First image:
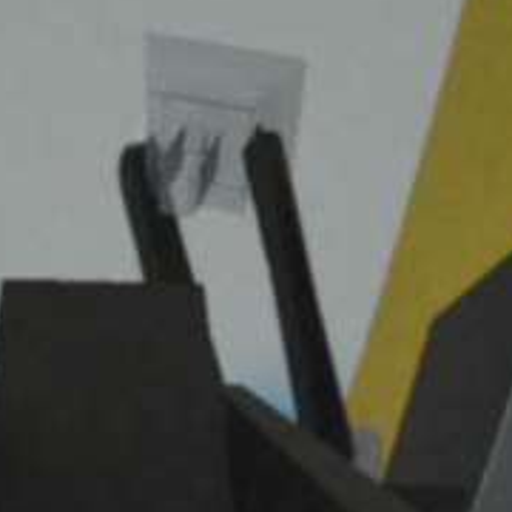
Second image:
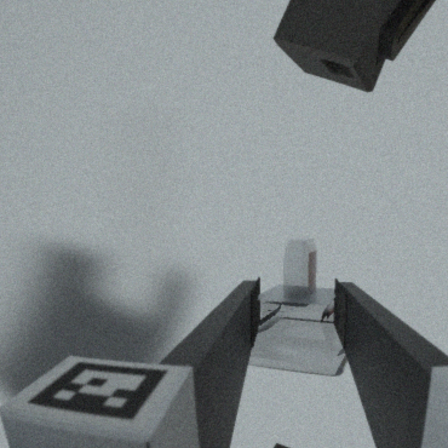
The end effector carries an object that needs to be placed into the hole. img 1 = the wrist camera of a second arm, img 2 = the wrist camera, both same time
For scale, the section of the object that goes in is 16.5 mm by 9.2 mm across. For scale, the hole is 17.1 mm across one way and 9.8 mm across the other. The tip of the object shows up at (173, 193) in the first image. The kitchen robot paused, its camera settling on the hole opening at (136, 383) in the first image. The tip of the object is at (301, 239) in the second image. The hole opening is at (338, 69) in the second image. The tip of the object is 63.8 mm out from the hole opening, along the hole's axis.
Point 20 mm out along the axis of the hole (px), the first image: (133, 312)
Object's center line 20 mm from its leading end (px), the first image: (197, 155)
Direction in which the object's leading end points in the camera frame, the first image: [-0.32, 0.59, -0.74]
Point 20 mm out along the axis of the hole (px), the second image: (318, 118)
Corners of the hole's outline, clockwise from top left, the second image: (320, 58), (345, 66), (354, 80), (331, 73)
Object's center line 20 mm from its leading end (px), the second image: (300, 292)
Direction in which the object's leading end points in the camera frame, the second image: [0.03, -0.99, -0.11]
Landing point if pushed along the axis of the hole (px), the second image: (364, 78)
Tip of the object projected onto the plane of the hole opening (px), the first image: (194, 383)
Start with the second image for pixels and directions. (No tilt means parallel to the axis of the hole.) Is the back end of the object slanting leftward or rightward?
It slants rightward.
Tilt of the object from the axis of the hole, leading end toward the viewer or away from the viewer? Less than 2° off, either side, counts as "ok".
Away
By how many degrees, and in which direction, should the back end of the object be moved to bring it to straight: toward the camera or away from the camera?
7°, away from the camera
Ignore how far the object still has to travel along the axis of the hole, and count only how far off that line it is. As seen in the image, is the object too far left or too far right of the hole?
Too far right
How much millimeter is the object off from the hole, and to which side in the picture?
10.0 mm to the right
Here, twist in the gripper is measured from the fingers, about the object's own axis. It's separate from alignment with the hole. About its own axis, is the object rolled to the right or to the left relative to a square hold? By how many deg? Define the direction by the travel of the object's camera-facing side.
17° left
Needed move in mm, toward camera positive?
-2.9 mm
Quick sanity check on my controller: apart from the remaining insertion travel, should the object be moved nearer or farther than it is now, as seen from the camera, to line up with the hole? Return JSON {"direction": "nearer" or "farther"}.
{"direction": "farther"}
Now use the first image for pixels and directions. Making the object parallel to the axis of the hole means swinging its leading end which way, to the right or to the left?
Right
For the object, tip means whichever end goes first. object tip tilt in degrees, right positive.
-20
